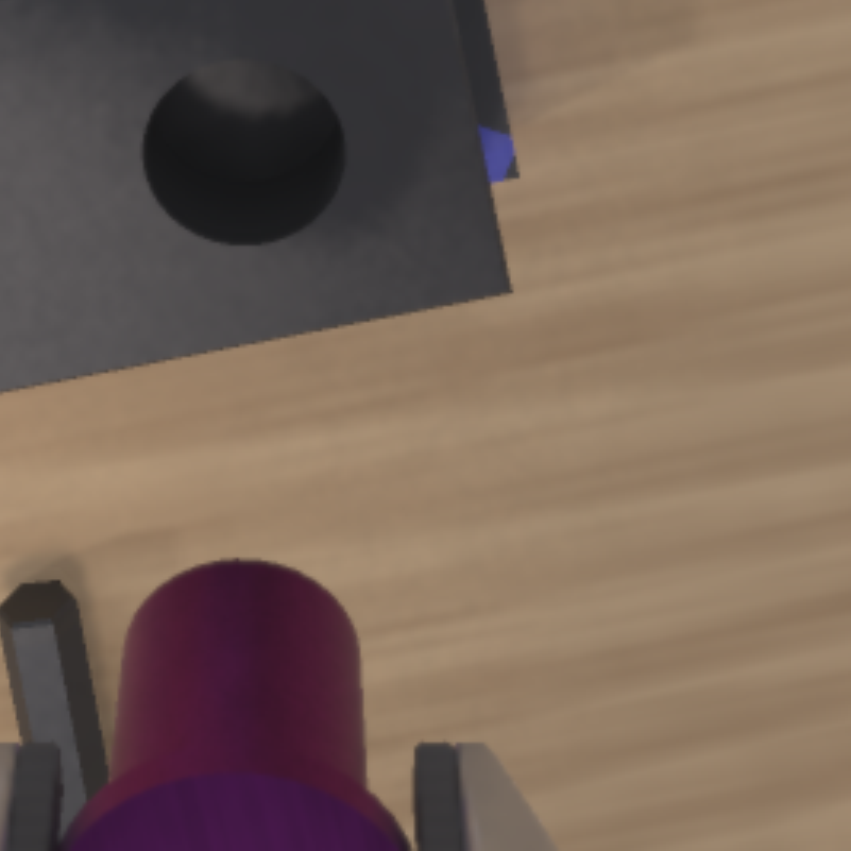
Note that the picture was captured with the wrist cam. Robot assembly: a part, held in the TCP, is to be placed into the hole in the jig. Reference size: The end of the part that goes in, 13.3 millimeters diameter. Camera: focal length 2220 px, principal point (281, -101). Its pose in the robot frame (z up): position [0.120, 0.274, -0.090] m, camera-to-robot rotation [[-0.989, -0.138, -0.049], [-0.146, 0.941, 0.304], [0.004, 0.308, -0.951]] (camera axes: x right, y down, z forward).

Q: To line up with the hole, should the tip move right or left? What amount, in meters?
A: 0.001 m left

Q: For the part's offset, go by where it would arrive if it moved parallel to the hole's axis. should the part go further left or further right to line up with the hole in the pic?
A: further left

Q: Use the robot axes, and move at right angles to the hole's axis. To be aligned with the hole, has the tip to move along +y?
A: No

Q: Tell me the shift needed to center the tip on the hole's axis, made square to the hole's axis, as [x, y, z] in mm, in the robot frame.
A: [2.6, -16.3, 0.0]

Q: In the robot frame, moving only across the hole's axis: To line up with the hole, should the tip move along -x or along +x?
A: +x

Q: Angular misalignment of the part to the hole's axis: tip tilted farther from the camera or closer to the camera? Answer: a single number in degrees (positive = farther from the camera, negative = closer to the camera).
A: 0

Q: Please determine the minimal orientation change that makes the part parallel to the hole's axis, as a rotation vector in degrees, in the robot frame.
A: [0, 0, 0]

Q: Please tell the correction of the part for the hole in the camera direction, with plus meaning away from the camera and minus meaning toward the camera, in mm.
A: -16 mm

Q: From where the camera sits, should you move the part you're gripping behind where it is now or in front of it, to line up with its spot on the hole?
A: In front
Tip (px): (241, 660)
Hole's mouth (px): (244, 153)
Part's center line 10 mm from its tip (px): (238, 784)
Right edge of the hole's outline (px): (345, 156)
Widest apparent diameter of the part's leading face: 238 px
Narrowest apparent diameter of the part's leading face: 200 px
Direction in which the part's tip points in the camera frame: [0.00, -0.31, 0.95]
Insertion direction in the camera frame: [0.00, -0.31, 0.95]
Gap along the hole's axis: 0.032 m
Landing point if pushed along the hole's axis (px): (247, 371)
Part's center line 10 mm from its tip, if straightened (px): (239, 784)
